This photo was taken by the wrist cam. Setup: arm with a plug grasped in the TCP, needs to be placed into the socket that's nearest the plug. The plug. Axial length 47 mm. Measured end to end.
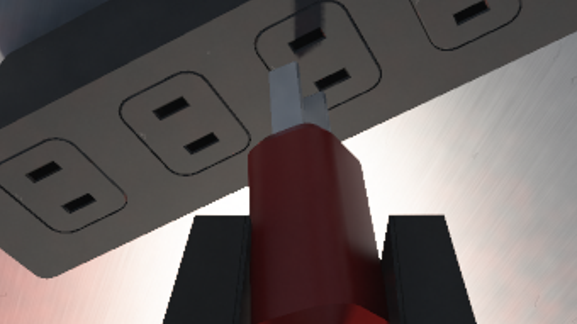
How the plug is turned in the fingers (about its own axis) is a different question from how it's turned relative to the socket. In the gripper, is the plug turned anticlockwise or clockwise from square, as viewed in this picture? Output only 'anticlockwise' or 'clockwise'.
anticlockwise
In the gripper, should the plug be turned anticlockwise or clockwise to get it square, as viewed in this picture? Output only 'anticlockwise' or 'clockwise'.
clockwise
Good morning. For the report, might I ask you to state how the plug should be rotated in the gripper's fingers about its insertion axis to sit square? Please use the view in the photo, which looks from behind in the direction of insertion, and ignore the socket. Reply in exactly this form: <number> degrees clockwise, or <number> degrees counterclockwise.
26 degrees clockwise
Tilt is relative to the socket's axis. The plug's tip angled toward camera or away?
toward
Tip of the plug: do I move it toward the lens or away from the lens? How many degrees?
Away from the lens, 16°
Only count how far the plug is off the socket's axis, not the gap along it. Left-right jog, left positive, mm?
-6 mm
